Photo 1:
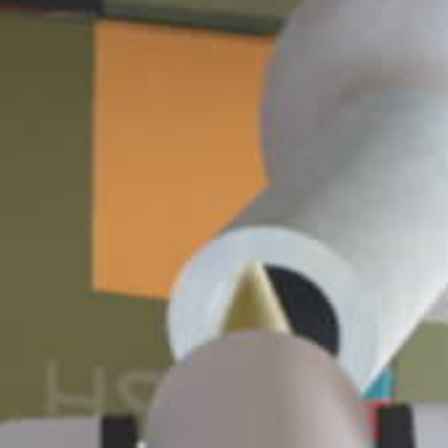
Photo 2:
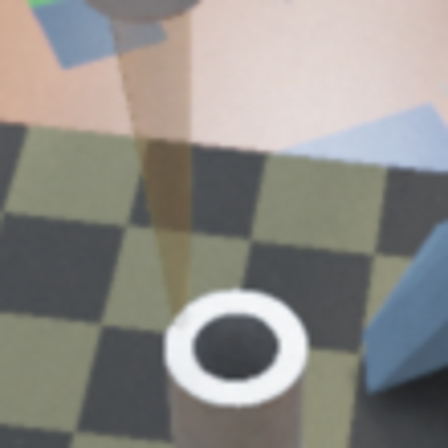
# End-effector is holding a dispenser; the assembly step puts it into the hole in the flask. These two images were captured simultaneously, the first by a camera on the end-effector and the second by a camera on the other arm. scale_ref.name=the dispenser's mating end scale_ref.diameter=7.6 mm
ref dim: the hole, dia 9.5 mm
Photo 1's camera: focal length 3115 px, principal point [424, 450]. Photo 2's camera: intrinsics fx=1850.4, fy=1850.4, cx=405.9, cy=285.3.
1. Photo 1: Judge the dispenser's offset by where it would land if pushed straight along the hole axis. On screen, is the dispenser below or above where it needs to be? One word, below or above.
above
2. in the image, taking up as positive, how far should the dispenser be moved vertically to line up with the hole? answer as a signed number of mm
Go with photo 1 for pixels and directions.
-6 mm
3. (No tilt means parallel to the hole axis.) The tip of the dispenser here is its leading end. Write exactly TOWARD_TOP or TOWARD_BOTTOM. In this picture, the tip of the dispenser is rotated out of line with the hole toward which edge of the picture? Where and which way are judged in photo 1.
TOWARD_BOTTOM
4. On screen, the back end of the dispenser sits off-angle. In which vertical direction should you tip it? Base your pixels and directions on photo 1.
Down
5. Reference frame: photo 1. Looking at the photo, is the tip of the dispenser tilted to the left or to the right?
To the left.
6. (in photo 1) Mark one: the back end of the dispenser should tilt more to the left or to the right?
left
